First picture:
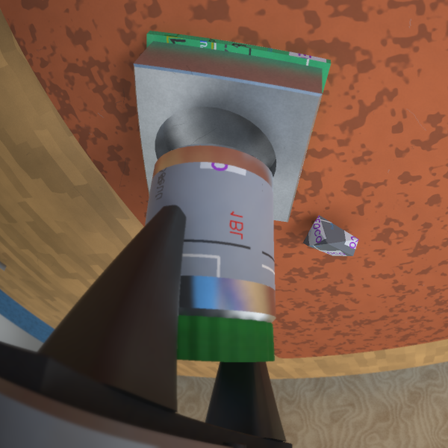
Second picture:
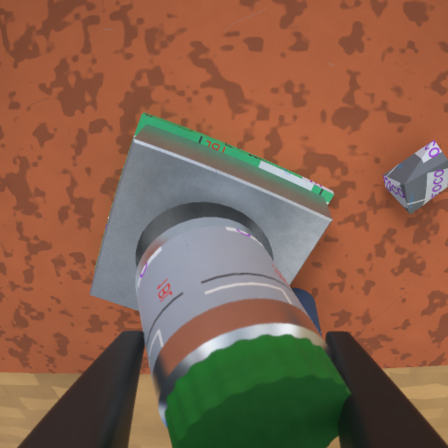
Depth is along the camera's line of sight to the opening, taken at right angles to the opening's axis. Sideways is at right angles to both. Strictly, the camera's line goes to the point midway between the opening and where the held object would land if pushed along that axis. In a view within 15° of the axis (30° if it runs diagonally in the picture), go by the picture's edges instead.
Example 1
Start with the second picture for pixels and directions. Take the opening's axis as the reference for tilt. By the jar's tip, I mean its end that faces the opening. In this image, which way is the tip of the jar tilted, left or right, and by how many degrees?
Left, 17.1 degrees
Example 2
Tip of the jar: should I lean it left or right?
Right.
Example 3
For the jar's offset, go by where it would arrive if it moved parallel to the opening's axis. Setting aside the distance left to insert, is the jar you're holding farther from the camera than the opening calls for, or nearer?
Nearer
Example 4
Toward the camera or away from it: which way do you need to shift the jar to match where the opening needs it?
Away
